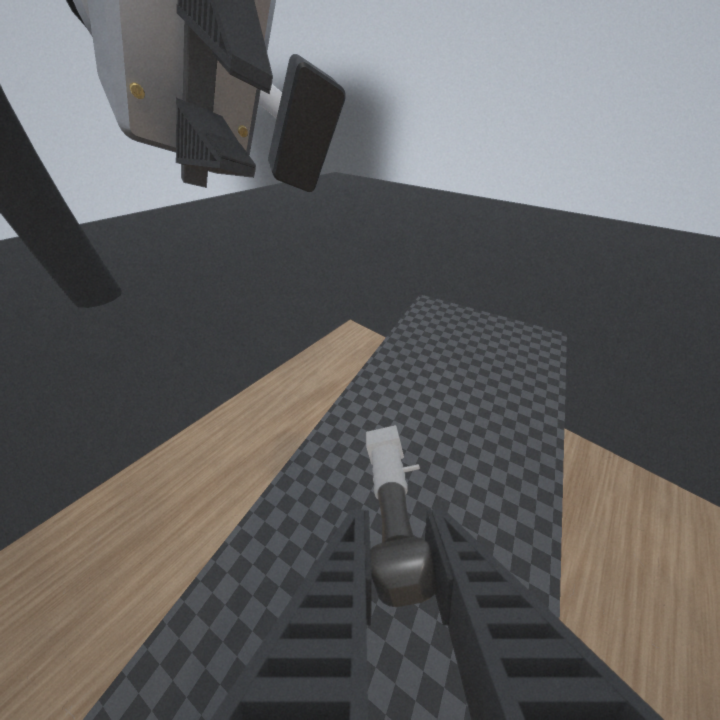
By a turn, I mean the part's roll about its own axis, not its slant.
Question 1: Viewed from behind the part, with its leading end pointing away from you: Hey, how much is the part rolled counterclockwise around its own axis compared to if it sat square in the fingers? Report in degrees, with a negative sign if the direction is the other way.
14.4

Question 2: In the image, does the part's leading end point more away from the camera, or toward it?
Away

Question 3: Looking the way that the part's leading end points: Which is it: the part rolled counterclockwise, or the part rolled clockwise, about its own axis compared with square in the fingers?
Counterclockwise
